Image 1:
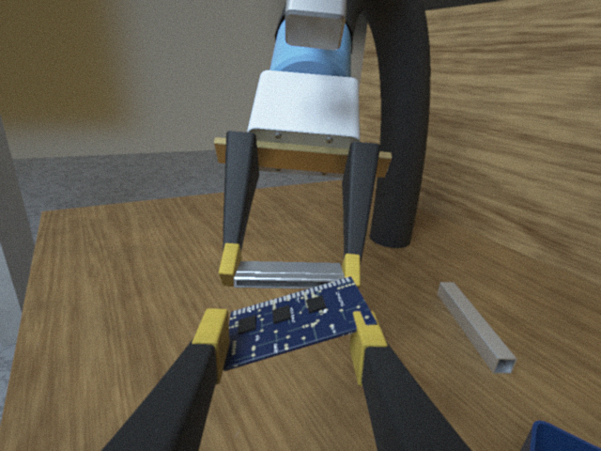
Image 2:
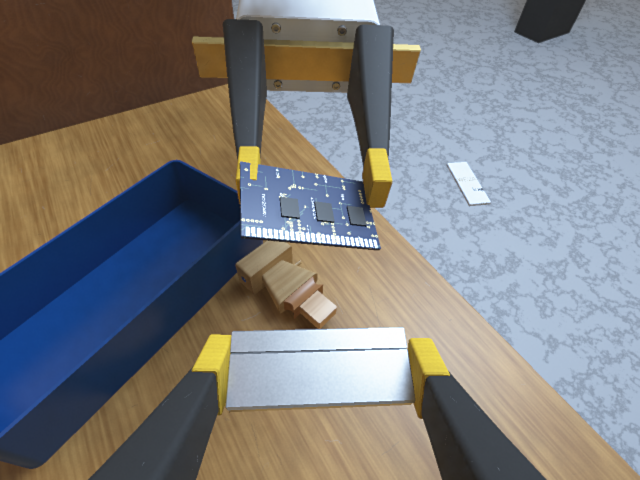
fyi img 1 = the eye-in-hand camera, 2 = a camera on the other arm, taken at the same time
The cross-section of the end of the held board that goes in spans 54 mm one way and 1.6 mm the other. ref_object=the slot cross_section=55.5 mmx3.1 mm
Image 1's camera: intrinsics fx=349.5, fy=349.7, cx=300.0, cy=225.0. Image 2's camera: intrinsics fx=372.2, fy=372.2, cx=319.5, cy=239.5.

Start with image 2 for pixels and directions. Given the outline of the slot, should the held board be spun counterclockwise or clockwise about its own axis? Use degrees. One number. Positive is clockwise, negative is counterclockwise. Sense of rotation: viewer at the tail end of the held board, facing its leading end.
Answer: 17.0
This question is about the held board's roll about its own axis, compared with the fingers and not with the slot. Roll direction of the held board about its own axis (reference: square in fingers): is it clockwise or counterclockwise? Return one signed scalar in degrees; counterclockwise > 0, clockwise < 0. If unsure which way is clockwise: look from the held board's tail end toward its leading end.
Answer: 17.0
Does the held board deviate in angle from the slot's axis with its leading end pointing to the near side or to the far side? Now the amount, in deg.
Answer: near side, 1.4 deg
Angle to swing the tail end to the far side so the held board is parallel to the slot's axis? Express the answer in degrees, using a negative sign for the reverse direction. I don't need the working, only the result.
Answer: -1.4
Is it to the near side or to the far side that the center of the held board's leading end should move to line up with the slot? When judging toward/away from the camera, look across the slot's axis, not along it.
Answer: far side
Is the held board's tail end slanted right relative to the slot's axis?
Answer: no
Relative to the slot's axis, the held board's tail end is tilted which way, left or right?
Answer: left
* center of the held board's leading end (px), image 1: (291, 295)
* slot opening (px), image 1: (290, 283)
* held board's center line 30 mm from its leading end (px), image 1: (299, 337)
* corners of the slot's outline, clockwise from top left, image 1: (236, 280), (343, 282), (343, 287), (236, 285)
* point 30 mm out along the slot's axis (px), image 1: (290, 313)
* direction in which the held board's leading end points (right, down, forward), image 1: [-0.11, -0.30, 0.95]
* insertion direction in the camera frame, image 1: [-0.03, -0.27, 0.96]
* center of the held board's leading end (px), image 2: (315, 244)
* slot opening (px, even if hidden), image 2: (318, 331)
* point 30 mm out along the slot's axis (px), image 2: (315, 255)
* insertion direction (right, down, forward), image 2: [0.05, 0.85, -0.52]
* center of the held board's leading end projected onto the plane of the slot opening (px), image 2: (319, 322)
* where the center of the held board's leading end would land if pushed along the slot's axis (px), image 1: (291, 268)
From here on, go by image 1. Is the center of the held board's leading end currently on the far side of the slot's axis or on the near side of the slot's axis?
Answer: near side
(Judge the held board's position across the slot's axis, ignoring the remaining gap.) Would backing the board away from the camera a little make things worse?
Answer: No
